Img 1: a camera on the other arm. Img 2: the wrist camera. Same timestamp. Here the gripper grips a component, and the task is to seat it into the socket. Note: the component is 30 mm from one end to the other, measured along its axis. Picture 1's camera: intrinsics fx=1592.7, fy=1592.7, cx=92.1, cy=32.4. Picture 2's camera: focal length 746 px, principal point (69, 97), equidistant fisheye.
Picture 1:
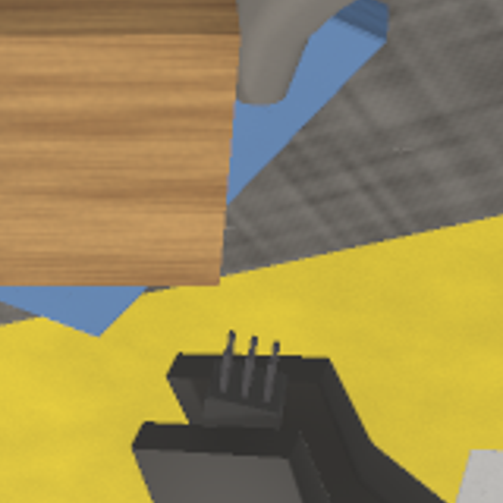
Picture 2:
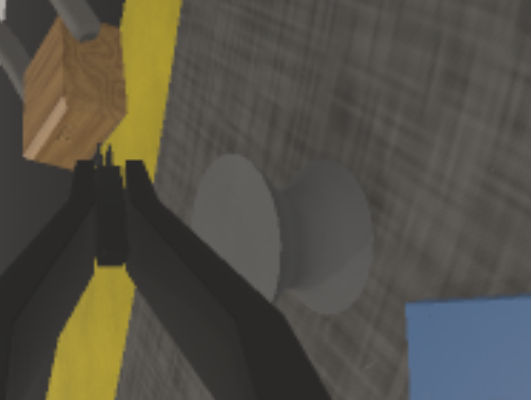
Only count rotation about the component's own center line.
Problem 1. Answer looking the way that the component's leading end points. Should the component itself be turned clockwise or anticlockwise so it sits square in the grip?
Anticlockwise
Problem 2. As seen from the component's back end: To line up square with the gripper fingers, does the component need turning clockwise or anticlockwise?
Anticlockwise
